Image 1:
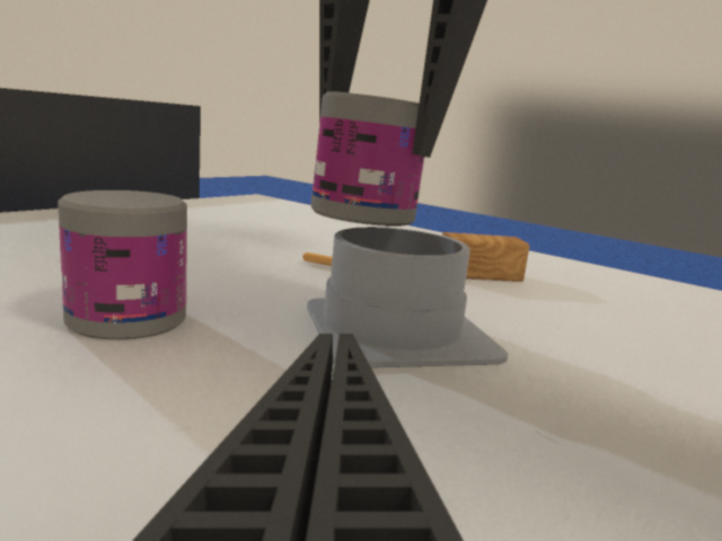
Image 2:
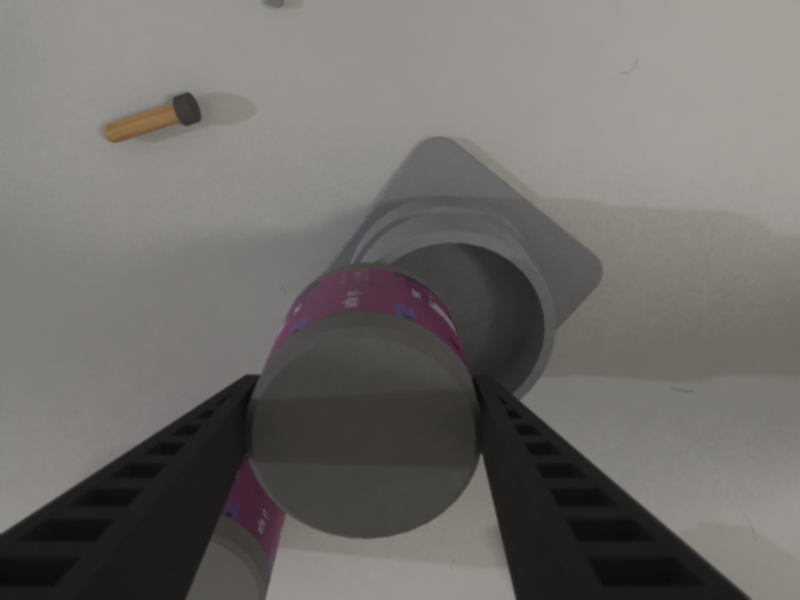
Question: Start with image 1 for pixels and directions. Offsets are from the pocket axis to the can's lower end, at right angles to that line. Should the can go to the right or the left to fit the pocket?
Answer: It should go to the right.
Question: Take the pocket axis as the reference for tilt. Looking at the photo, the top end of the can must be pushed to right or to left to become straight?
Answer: left
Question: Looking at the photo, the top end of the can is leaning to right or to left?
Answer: right
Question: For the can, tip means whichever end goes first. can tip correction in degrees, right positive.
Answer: 2.1
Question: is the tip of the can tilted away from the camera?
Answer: no
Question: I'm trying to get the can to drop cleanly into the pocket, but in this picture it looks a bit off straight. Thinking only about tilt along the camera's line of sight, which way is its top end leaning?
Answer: Away from the camera
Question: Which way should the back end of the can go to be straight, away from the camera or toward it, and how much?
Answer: Toward the camera, 1.5 degrees.
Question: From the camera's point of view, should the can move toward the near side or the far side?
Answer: Toward the near side.
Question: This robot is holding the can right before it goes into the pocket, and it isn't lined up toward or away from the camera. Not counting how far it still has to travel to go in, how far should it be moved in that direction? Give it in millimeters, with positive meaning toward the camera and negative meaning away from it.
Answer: +14.0 mm
